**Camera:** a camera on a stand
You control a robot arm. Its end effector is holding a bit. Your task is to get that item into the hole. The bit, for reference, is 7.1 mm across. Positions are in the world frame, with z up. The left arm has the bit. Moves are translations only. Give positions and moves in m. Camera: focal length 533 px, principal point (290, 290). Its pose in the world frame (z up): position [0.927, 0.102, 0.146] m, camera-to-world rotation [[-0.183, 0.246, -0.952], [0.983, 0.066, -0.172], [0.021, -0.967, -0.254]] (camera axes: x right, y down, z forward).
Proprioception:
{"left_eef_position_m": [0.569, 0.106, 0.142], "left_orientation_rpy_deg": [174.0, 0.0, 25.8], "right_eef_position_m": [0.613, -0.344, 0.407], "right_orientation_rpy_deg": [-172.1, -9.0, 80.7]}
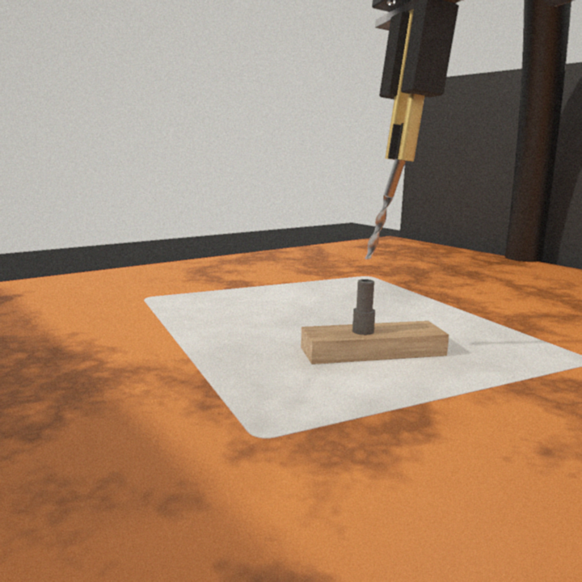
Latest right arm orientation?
[-172.1, -9.0, 80.7]
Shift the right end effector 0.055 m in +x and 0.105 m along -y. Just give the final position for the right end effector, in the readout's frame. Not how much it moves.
[0.668, -0.449, 0.407]
